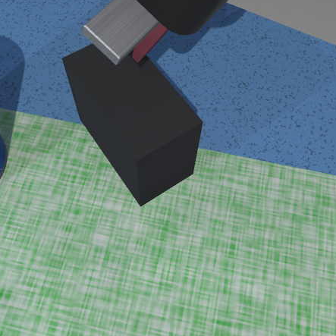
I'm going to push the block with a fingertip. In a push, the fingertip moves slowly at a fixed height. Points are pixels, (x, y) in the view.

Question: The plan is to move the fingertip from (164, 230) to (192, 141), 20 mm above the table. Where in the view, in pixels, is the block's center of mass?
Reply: (132, 120)

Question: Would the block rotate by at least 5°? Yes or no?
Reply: Yes
